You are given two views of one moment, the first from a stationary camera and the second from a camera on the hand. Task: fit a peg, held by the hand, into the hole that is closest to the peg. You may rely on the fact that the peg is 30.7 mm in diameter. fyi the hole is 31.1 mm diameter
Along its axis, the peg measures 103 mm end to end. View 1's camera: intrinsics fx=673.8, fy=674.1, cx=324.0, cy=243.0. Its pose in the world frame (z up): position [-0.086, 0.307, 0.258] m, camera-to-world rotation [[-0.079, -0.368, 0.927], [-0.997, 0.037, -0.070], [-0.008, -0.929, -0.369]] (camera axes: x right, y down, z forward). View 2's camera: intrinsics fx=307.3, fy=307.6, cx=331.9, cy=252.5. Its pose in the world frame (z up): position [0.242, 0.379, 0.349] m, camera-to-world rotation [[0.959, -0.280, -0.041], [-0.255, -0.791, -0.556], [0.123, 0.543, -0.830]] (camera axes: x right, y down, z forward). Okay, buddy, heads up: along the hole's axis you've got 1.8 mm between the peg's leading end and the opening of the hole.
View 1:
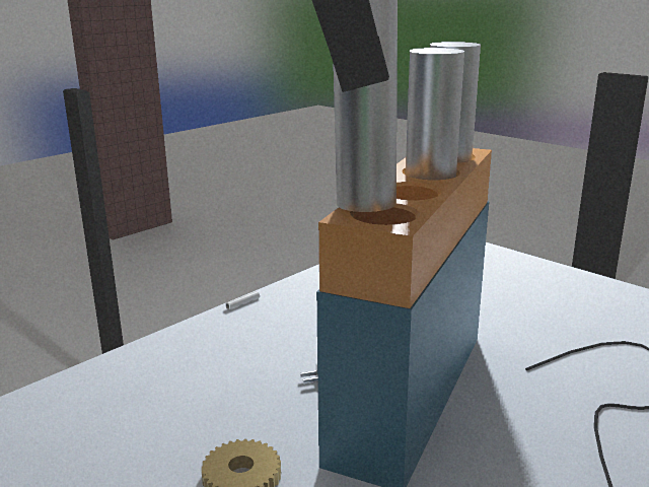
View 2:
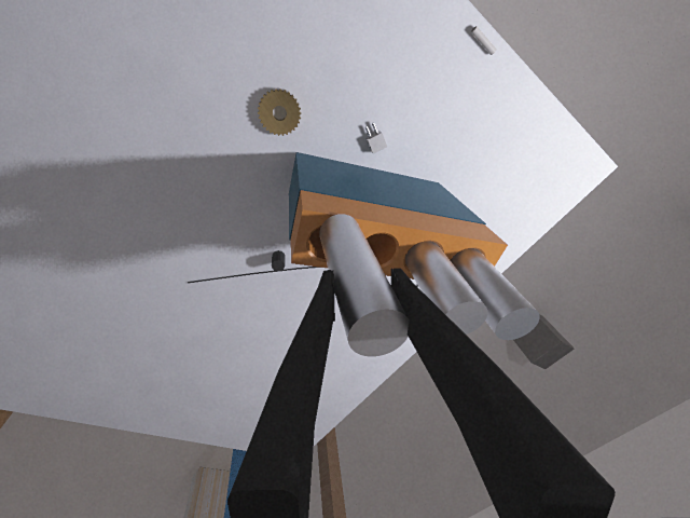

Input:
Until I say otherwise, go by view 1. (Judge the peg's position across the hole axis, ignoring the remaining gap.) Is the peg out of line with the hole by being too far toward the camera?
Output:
No
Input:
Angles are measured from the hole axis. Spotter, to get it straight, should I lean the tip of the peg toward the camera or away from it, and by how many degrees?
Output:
Away from the camera, 2°
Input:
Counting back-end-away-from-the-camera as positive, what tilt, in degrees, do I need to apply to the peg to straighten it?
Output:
-2 degrees
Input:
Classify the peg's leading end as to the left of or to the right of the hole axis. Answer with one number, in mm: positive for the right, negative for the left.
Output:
-9.4
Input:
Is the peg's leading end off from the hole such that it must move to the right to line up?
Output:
Yes
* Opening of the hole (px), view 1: (384, 213)
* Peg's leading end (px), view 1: (366, 203)
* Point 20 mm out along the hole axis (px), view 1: (385, 174)
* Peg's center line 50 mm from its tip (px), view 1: (365, 105)
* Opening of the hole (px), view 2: (328, 243)
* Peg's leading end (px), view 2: (339, 232)
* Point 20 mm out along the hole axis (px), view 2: (331, 258)
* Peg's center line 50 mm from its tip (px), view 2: (354, 270)
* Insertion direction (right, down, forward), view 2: [-0.12, -0.54, 0.83]
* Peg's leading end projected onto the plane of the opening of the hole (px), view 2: (339, 231)
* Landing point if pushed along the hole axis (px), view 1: (366, 206)
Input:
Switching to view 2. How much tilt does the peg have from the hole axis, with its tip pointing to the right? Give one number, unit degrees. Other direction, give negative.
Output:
-3
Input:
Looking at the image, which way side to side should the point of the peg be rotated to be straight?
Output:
Right
